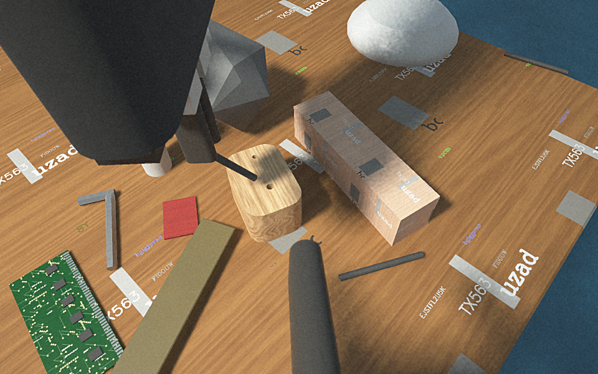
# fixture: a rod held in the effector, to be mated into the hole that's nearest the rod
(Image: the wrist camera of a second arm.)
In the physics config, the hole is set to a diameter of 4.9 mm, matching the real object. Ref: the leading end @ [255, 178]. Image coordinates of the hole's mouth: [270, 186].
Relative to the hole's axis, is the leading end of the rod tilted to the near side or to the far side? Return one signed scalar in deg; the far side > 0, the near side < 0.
+7

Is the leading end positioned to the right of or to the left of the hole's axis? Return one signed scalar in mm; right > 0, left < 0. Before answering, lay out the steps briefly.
Leading end at [255, 178], hole at [270, 186]
Gap along the axis ≈ 10.6 mm
Pushed straight in, it lands at [256, 188]
Its miss has a component of 13.4 px left
Scale that way ≈ 1.53 px/mm
Offset = 13.4 / 1.53 = 8.8 mm
=> -8.8

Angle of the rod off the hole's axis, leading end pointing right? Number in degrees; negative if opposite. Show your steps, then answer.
Leading end at [255, 178]
30 mm back along its center line: [221, 160]
If it were straight, that would be at [249, 146]
The difference has a component of 29.6 px left
At about 1.75 px/mm, that's 29.6 / 1.75 = 16.9 mm
Its top leans asin(16.9 / 30) = 34° that way, so its leading end points right
=> +34
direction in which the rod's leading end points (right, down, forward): [0.55, 0.33, 0.76]
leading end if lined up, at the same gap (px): [268, 176]
